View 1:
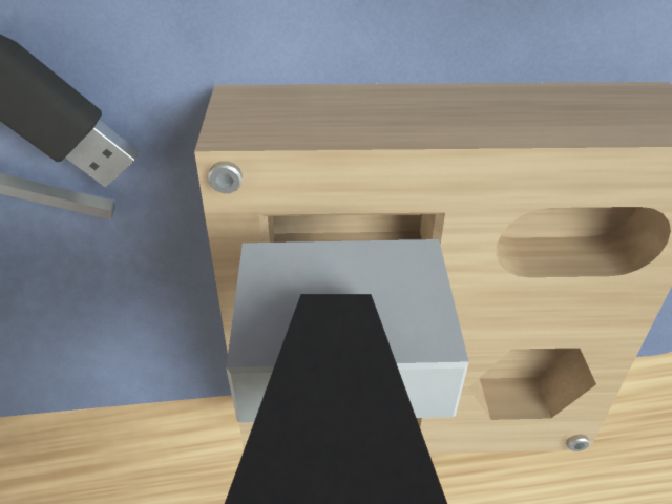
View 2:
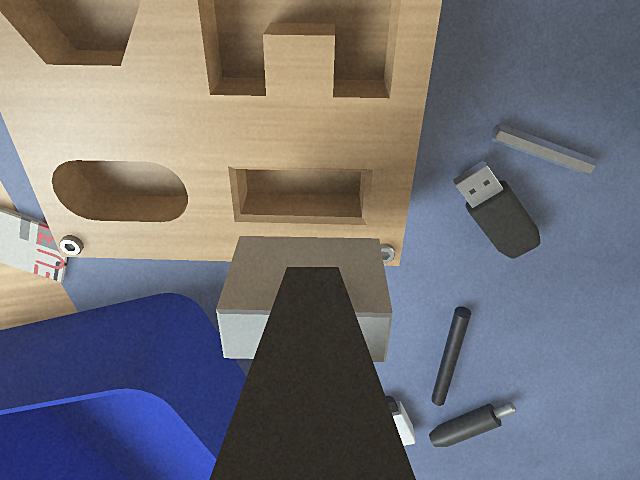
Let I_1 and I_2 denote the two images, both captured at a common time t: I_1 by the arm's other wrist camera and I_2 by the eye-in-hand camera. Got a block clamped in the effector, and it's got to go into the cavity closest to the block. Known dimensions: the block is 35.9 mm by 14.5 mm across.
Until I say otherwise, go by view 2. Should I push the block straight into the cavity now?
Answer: No. Tilt the block's rear end 3 degrees farther from the camera, pivoting on its leading end. Move the block 3.9 mm left and 8.7 mm closer to the camera. Then push it straight in.
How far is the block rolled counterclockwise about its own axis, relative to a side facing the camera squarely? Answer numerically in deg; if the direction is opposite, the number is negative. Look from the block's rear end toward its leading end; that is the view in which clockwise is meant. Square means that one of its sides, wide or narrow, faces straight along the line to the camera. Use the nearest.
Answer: 3
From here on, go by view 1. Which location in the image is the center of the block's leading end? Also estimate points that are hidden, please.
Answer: [340, 267]
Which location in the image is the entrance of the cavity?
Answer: [351, 247]
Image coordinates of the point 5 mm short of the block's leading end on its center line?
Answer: [341, 286]
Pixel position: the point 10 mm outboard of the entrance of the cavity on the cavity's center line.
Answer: [354, 277]
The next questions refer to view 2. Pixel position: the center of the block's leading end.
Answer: [309, 258]
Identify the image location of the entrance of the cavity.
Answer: [300, 196]
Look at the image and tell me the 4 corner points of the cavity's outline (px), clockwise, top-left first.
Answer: [234, 171], [366, 174], [362, 220], [239, 217]
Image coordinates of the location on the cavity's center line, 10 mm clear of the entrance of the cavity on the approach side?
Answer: [298, 215]
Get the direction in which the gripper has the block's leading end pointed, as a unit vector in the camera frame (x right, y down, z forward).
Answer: [0.03, -0.54, 0.84]
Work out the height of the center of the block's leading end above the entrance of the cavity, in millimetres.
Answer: 17.1
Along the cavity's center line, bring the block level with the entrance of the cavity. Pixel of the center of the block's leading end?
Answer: [311, 222]
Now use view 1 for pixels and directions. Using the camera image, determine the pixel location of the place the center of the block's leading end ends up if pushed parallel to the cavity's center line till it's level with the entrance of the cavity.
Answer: [337, 215]
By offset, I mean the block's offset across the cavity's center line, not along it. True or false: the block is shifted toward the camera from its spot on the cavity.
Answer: True
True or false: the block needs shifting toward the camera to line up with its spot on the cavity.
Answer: False
